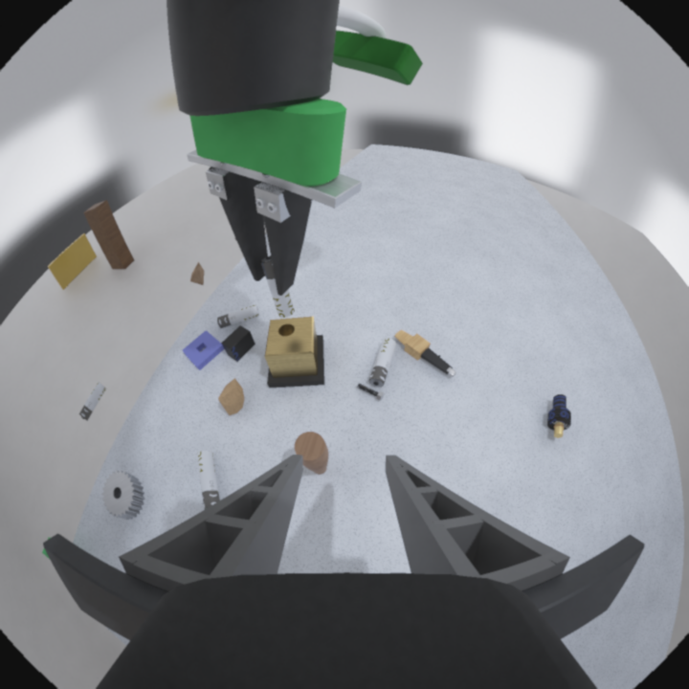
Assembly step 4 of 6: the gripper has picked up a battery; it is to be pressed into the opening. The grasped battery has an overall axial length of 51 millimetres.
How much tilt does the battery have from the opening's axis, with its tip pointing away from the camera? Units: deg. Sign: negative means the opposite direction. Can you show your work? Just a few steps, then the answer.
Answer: If it were straight, the battery would be seen about 48° from end-on
It's seen about 61° from end-on
Its back end leans 61 - 48 = 13° away from the camera, so its tip points toward the camera
Final answer: -13
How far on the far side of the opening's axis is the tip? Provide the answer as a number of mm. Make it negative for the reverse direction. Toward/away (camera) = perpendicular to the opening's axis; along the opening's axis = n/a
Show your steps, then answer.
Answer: Tip at (286, 313), opening at (286, 330)
Gap along the axis ≈ 22.0 mm
Pushed straight in, it lands at (291, 330)
Its miss has a component of 2.0 px toward the camera
Scale that way ≈ 0.8 px/mm
Offset = 2.0 / 0.8 = 2.5 mm
Final answer: -2.5
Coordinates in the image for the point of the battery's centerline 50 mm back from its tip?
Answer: (269, 258)
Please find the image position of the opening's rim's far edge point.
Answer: (284, 324)
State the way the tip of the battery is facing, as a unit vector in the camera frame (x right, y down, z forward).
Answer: [0.16, 0.75, 0.64]
